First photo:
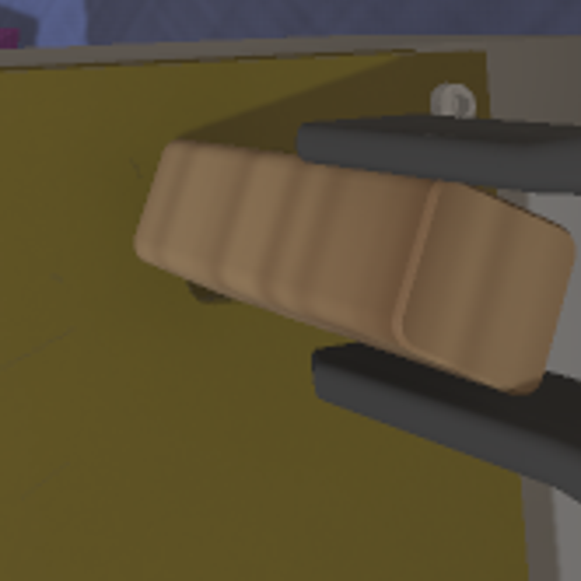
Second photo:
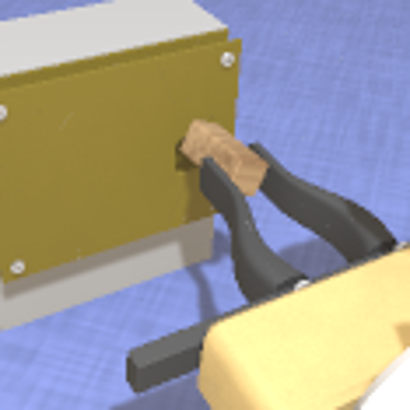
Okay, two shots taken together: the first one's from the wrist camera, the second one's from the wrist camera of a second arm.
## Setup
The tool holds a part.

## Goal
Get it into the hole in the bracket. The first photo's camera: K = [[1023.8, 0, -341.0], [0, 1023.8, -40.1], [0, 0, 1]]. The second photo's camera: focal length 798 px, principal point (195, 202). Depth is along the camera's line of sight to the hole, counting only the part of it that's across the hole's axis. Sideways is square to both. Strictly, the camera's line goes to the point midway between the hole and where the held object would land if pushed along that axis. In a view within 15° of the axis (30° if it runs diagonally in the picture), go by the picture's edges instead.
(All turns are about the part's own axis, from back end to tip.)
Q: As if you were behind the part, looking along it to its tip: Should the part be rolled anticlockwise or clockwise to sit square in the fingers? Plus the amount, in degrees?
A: Anticlockwise, 25°
